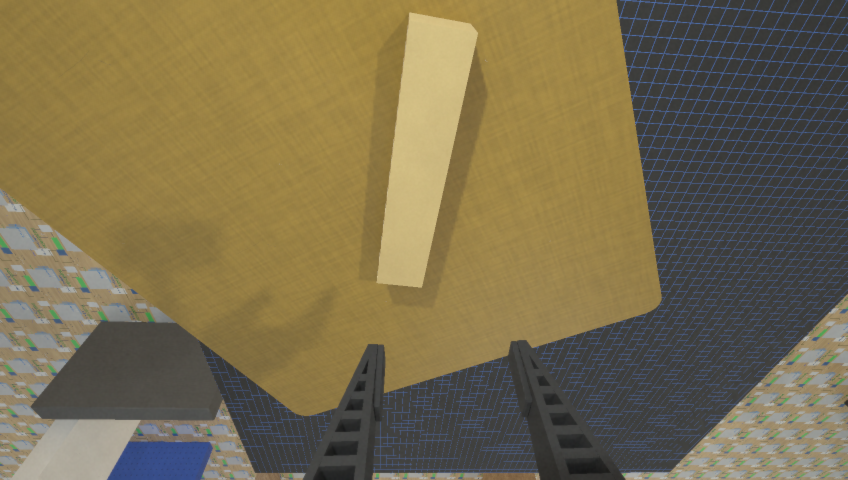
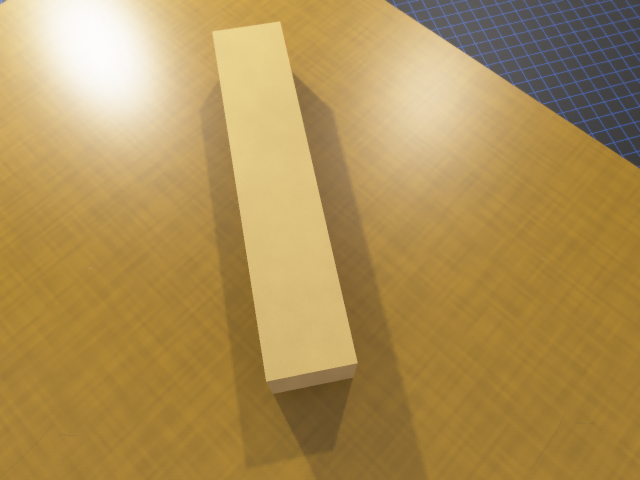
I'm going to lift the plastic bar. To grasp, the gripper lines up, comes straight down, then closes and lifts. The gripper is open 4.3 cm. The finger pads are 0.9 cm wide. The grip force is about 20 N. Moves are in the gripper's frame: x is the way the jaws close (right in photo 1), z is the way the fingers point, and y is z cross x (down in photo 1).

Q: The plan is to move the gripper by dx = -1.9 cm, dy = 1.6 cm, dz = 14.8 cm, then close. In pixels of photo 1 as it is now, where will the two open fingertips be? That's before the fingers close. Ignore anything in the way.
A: (370, 185) and (433, 184)

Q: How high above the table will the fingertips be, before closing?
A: 1.9 cm

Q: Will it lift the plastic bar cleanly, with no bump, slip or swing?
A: No.

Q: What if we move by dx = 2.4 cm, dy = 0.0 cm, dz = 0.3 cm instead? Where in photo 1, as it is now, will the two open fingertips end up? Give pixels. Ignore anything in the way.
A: (452, 343) and (573, 339)

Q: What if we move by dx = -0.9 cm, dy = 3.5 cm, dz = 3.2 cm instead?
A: (374, 342) and (467, 340)
